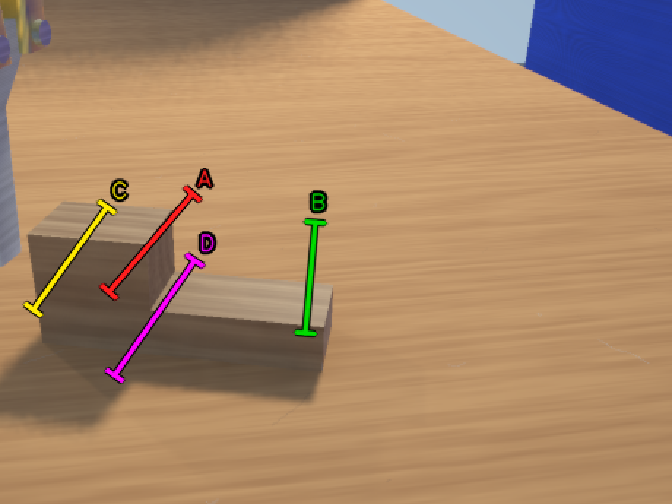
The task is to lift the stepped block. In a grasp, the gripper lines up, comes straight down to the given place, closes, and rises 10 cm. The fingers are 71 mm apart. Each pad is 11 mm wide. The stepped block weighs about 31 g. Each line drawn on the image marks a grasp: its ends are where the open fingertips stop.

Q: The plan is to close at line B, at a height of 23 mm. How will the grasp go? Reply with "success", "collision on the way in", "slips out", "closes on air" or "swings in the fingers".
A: closes on air
